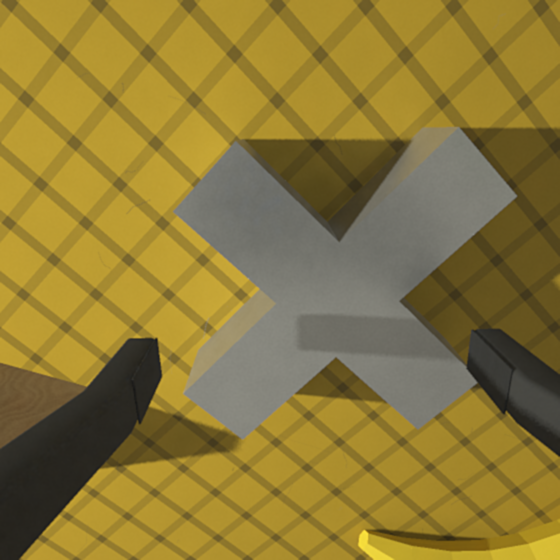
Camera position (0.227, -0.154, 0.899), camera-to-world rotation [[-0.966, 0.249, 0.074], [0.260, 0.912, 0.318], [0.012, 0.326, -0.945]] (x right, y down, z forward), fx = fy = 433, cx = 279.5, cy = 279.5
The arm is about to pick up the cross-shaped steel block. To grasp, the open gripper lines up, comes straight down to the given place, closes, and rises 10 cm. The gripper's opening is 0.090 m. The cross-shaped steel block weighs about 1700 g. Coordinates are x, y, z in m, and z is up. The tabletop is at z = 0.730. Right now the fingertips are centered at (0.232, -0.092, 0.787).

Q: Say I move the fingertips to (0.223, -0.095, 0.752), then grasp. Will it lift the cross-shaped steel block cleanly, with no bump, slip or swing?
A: Yes

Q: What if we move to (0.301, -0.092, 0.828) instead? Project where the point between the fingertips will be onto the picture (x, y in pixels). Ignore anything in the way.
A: (16, 523)

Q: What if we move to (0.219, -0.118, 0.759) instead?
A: (328, 234)

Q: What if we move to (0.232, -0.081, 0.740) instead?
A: (311, 321)
